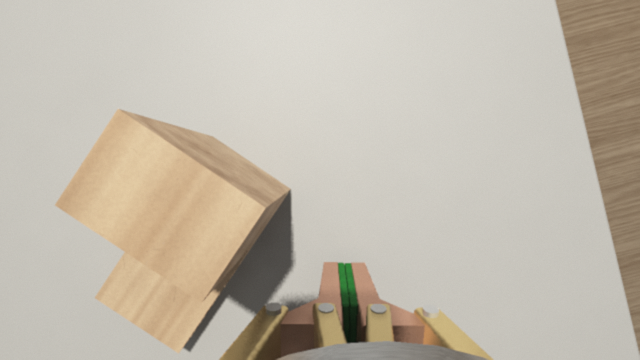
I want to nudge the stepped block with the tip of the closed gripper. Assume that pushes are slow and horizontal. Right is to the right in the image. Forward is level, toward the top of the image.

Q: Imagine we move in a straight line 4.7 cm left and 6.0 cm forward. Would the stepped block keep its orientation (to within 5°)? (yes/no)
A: no
